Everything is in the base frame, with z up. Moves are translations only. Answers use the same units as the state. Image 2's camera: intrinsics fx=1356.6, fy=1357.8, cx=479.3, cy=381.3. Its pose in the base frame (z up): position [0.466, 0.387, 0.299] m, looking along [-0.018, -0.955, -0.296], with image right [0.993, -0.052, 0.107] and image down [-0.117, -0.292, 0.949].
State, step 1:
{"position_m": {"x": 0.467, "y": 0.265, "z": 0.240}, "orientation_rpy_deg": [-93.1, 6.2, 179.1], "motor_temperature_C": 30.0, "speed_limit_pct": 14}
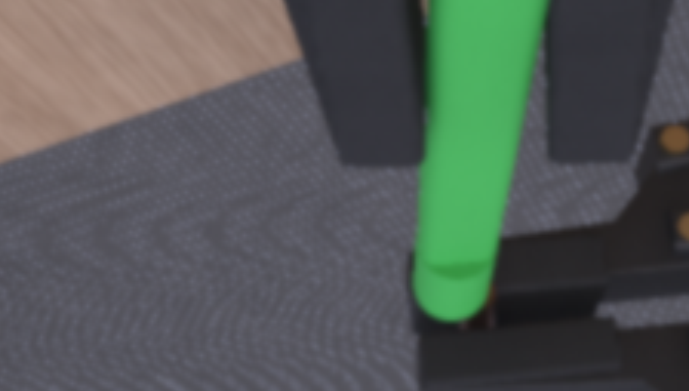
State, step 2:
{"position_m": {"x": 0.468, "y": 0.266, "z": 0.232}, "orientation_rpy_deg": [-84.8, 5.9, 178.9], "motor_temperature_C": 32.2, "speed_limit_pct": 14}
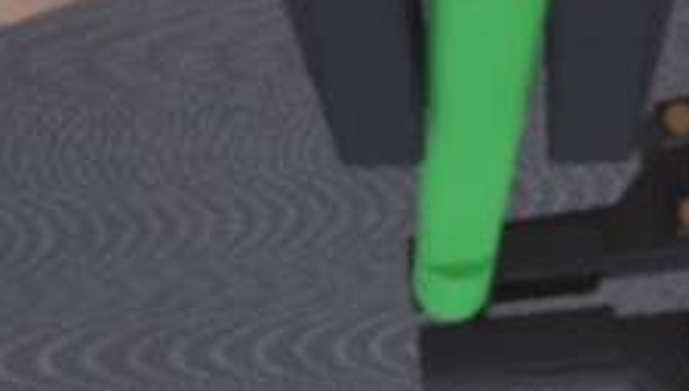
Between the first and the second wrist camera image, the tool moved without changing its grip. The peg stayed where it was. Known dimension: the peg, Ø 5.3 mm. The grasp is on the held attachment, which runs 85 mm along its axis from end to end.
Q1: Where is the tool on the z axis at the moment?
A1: 0.232 m
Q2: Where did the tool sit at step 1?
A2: {"x": 0.467, "y": 0.265, "z": 0.240}
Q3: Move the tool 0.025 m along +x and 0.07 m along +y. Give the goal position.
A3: {"x": 0.493, "y": 0.336, "z": 0.232}
